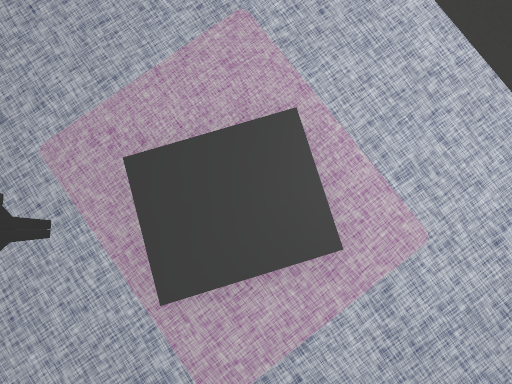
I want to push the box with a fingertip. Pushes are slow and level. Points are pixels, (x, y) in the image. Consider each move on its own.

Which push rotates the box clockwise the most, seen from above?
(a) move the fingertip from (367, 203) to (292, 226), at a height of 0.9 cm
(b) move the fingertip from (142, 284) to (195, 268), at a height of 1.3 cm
(a)

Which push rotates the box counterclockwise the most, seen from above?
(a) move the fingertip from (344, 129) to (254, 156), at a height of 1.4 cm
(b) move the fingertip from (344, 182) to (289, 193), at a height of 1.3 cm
(a)
